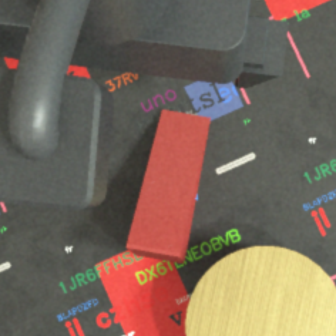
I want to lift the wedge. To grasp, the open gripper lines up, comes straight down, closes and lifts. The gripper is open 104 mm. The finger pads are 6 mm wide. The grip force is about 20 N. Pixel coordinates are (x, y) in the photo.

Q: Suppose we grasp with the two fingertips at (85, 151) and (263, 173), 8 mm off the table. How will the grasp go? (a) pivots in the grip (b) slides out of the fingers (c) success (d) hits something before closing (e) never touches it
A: c
